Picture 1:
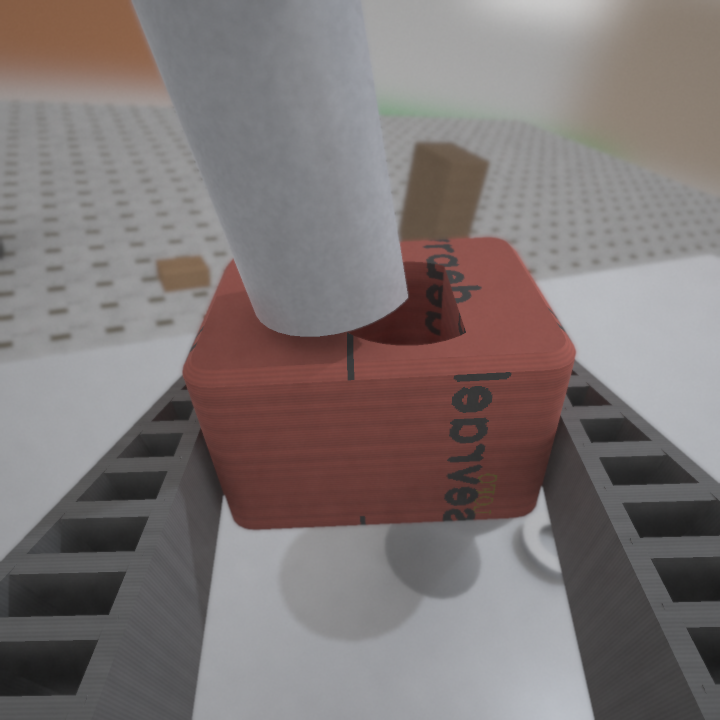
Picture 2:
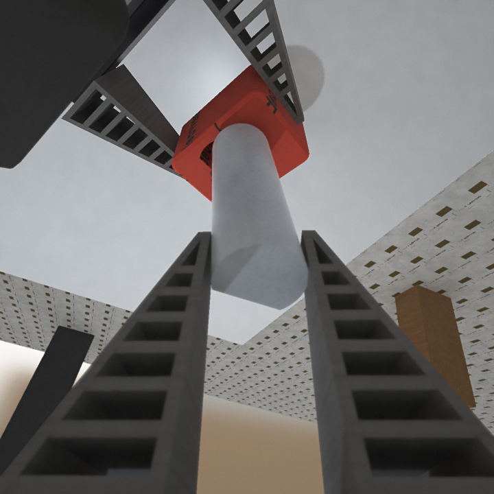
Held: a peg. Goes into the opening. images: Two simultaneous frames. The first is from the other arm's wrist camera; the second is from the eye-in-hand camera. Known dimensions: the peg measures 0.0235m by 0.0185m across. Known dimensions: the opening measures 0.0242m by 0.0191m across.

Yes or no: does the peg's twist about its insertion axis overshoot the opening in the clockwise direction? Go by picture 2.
No
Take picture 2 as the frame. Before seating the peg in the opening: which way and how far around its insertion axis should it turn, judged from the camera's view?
clockwise 22°
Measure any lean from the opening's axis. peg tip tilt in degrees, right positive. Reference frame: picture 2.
-4
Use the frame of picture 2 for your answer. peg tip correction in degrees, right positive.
4
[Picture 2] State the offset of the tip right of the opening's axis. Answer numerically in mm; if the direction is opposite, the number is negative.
+6
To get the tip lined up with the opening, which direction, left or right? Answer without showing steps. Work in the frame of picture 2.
Left
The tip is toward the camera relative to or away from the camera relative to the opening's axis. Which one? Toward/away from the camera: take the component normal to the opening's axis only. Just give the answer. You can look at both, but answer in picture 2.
Toward
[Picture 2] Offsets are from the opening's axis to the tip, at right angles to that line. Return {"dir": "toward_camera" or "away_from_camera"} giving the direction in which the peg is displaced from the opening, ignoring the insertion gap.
{"dir": "toward_camera"}
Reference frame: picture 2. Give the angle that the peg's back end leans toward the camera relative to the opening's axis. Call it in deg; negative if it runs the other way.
+7
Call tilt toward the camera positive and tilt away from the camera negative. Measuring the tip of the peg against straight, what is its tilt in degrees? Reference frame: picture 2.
-7°
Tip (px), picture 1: [334, 284]
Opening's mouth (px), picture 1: [406, 298]
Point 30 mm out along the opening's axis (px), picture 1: [407, 67]
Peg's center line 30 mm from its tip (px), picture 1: [269, 37]
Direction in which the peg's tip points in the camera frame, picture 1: [0.19, 0.76, 0.63]
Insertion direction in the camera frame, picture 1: [0.05, 0.79, 0.61]
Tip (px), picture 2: [240, 151]
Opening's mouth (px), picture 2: [226, 164]
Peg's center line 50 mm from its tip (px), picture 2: [251, 220]
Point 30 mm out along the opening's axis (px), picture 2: [222, 207]
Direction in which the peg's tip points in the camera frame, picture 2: [-0.07, -0.63, 0.78]
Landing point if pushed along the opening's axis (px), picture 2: [241, 146]
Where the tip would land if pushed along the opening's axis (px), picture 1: [337, 310]
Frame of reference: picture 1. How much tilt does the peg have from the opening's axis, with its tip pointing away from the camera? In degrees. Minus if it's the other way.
+2
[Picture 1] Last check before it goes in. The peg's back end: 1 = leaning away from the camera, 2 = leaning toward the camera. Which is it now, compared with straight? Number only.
2
